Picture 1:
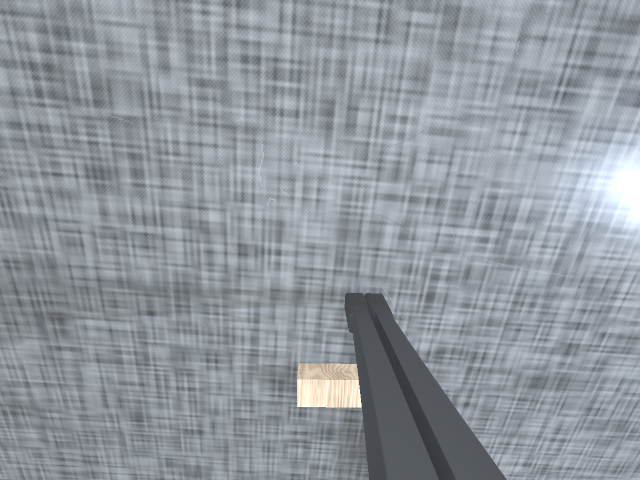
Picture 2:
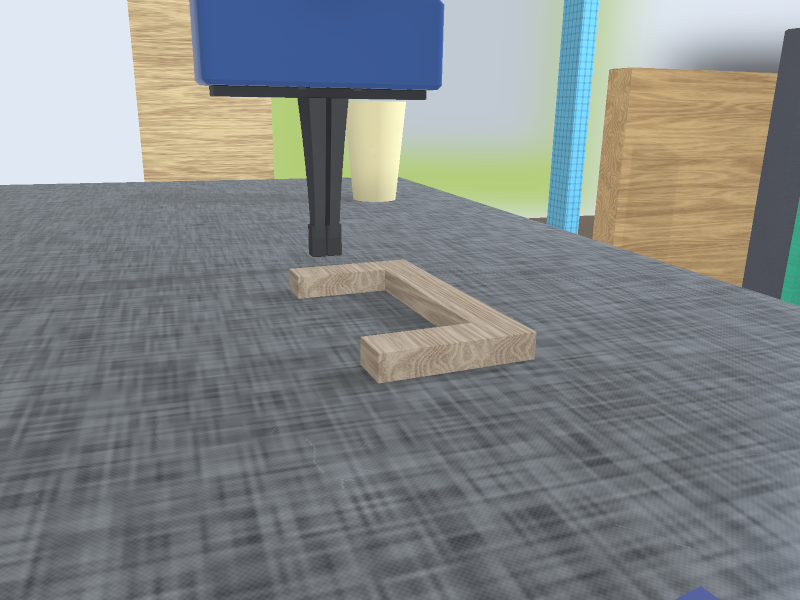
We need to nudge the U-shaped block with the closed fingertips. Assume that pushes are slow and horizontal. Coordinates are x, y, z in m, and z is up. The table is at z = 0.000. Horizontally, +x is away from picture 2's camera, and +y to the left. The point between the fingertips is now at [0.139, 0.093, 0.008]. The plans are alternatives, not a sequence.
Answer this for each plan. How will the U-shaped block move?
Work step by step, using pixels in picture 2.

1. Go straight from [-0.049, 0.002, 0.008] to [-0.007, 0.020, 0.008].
Center of mass: [413, 305]
Path: [514, 368] to [458, 330]
Looking along the push, its line passes 0.001 m right of the center of mass.
That leaves almost no lever to turn it.
Answer: It slides along with almost no turn.

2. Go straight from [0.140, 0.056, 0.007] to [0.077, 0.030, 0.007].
Center of mass: [413, 305]
Path: [382, 256] to [426, 282]
Looking along the push, its line passes 0.024 m left of the center of mass.
Pushing on the left turns it clockwise.
Answer: It slides, and turns clockwise by about 5° (seen from above).
